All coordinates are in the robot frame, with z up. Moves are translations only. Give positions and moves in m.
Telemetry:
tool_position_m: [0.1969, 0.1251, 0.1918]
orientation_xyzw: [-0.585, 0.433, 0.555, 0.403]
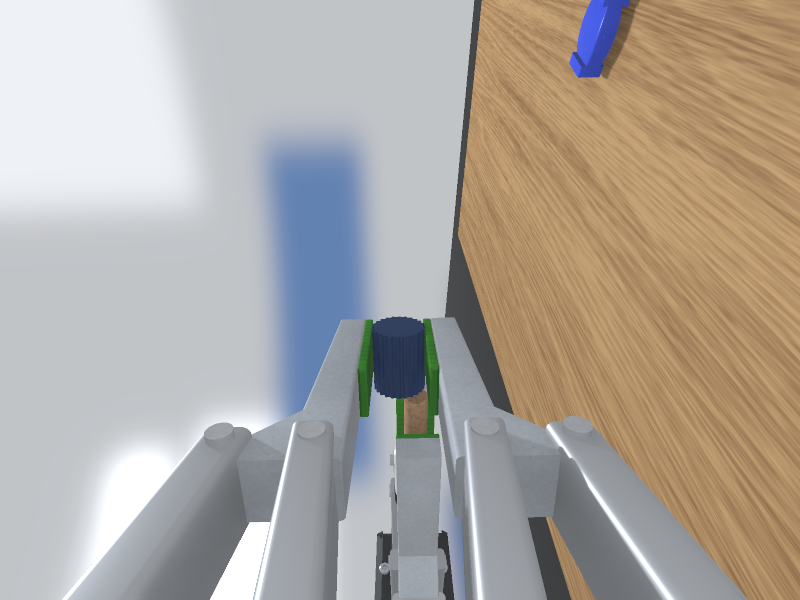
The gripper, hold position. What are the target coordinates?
[0.1969, 0.1251, 0.1918]
